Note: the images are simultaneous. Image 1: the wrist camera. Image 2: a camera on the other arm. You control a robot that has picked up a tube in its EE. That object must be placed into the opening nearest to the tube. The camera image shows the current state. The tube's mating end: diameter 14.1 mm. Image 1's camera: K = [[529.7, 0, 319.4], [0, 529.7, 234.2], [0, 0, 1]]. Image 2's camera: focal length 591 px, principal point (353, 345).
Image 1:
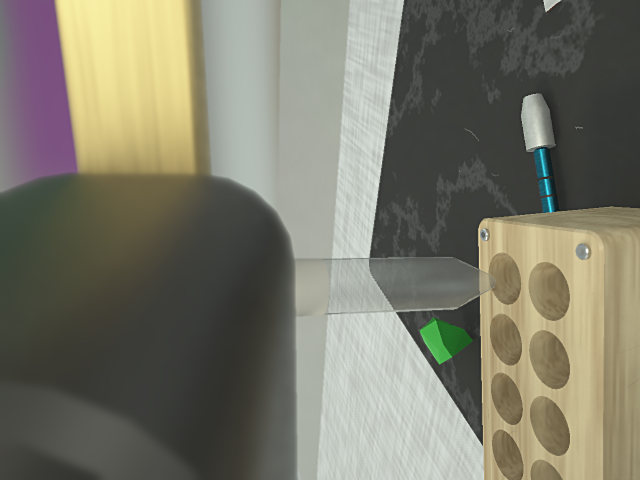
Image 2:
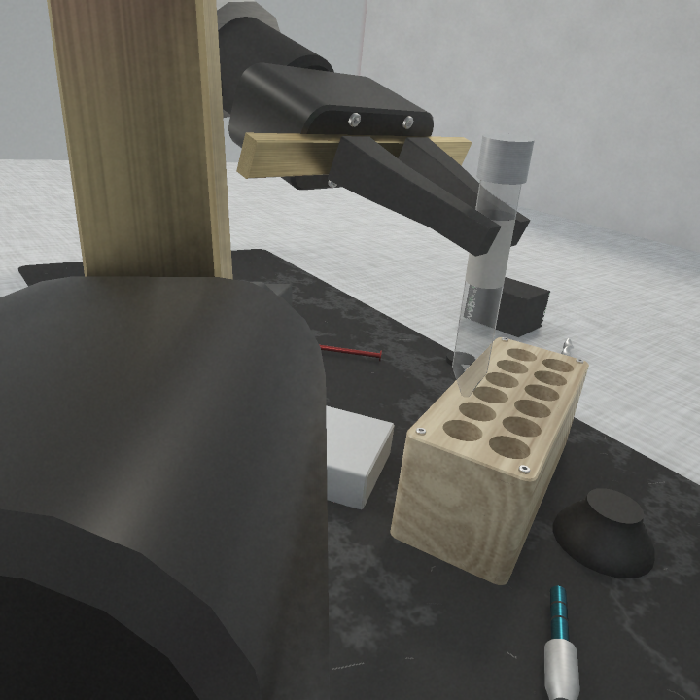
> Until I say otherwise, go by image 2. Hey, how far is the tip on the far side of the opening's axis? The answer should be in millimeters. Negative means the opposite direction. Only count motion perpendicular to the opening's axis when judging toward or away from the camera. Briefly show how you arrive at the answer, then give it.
Image 2: tip at (465, 394), opening at (462, 430)
Image 1: tip at (491, 281), opening at (548, 291)
Let g be the gap along the axis, d the offset away from image 2's camera, and s the offset to the right in image 2
s ≈ -1.9 mm
In image 2 it looks 14.3 mm out along the axis: 0.87 g + 0.5 d = 14.3
In image 1 it looks -4.7 mm across the axis (down is positive): 1.0 d - 0.06 s = -4.7
Solving: g = 19.2 mm, d = -4.8 mm
So: -4.8
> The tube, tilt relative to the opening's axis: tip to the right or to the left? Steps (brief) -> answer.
Tip at (465, 394)
50 mm back along its center line: (484, 281)
If it were straight, that would be at (489, 278)
The difference has a component of 4.6 px to the left
At about 2.72 px/mm, that's 4.6 / 2.72 = 1.7 mm
Its back end leans asin(1.7 / 50) = 2° that way, so its tip points to the right
So: Right
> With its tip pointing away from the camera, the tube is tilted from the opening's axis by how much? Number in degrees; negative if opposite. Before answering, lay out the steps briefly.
If it were straight, the tube would be seen about 64° from end-on
It's seen about 58° from end-on
Its back end leans 64 - 58 = 6° nearer to the camera, so its tip points further from the camera
So: 6
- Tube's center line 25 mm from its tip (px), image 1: (410, 284)
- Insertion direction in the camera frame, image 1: [0.96, -0.09, 0.28]
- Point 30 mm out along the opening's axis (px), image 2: (476, 367)
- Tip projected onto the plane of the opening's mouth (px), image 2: (457, 434)
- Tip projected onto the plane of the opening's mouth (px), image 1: (549, 274)
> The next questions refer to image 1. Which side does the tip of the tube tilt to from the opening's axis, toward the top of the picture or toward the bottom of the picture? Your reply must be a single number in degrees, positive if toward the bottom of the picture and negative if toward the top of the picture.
5
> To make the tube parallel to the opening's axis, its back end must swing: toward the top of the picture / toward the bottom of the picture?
Down
